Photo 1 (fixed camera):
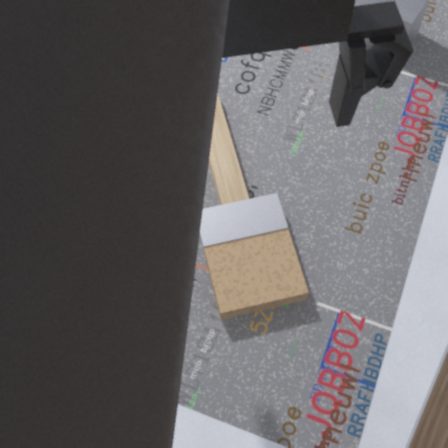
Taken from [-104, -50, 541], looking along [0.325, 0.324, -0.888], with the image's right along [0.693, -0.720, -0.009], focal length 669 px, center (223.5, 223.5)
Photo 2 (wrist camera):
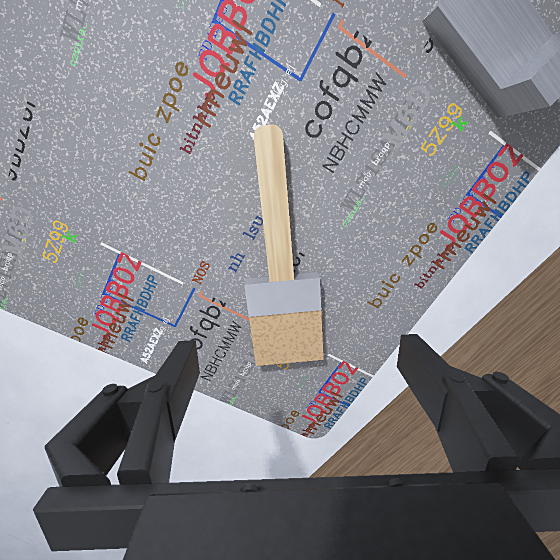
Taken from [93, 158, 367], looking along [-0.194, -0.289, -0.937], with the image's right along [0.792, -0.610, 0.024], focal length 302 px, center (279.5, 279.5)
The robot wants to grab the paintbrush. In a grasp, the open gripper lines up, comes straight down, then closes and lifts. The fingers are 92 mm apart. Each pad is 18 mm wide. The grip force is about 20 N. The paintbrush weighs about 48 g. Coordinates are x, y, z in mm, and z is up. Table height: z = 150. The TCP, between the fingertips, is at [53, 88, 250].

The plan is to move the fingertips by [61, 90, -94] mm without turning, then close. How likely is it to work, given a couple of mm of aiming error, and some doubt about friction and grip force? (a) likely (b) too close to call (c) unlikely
b
